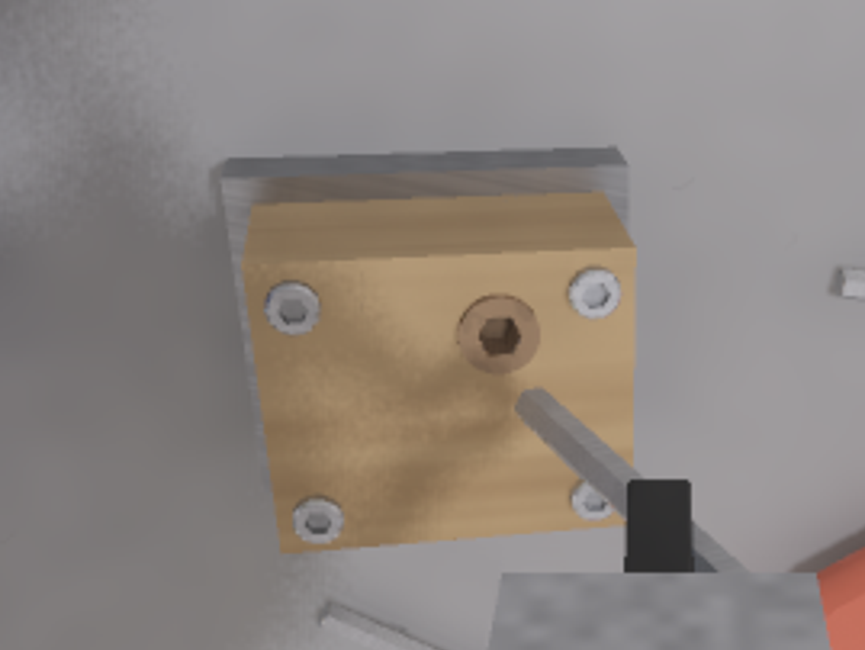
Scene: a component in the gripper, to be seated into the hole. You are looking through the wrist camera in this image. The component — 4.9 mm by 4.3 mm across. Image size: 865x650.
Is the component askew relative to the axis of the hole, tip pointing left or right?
Left
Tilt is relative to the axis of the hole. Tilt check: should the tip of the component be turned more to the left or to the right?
right
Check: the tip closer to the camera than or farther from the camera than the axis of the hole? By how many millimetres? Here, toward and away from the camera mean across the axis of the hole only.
3 mm farther
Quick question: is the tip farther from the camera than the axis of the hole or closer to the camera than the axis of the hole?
Farther
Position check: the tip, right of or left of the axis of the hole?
Right
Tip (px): (532, 404)
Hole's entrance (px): (499, 337)
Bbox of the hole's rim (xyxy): [478, 318, 520, 355]
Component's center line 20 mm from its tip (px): (601, 468)
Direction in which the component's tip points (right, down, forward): [-0.45, -0.41, 0.79]
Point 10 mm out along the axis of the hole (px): (508, 368)
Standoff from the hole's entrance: 16 mm
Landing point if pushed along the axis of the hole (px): (517, 354)
